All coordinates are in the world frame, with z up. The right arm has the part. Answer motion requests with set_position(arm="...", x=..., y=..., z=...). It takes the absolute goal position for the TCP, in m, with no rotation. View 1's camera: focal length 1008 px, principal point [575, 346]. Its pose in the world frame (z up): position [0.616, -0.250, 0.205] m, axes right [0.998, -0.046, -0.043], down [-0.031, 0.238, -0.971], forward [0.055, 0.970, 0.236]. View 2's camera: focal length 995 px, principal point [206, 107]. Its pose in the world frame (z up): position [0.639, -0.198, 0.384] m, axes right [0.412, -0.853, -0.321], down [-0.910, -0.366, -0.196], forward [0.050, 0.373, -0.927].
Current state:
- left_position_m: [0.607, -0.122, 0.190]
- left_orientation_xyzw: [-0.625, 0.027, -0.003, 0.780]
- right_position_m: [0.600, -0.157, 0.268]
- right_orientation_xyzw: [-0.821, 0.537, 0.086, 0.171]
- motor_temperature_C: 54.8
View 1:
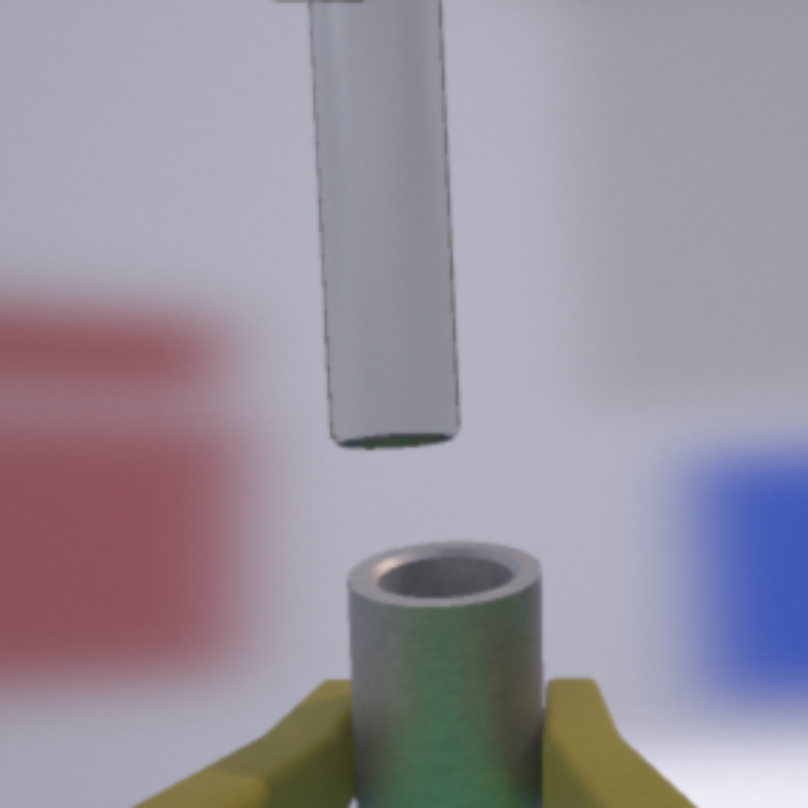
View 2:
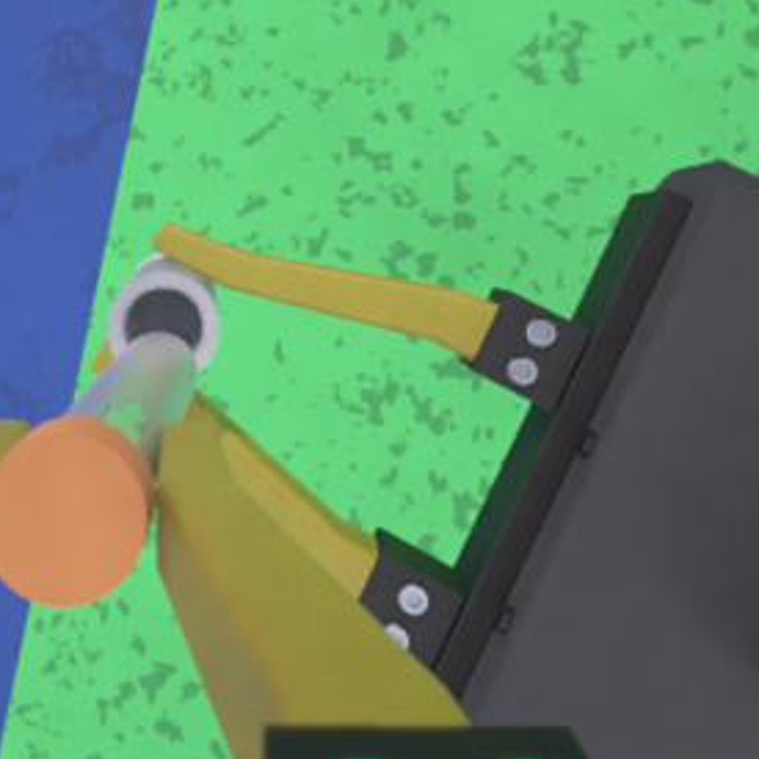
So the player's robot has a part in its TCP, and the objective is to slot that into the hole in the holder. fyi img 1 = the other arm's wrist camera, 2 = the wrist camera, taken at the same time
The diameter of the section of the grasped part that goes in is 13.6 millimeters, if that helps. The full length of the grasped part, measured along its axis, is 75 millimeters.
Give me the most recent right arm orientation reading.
[-0.821, 0.537, 0.086, 0.171]
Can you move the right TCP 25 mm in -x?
set_position(arm="right", x=0.575, y=-0.157, z=0.268)
